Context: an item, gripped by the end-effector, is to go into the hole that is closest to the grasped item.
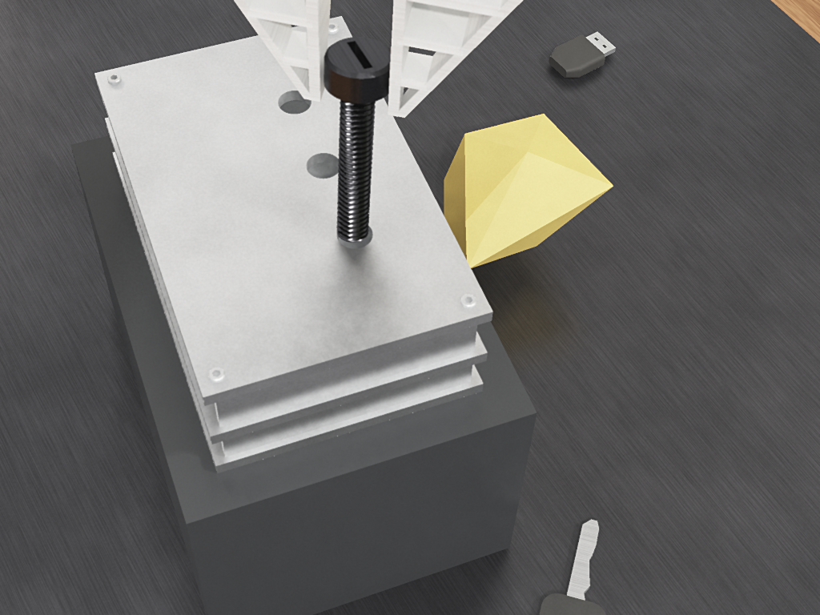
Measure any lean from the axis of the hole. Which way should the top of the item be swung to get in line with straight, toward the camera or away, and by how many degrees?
Toward the camera, 8°

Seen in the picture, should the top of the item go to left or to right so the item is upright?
left

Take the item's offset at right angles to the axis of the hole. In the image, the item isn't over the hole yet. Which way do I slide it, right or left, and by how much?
Right, 0.7 mm

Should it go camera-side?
No.

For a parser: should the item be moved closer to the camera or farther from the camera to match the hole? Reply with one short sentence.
It should be moved farther from the camera.

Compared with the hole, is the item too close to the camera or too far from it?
Too close
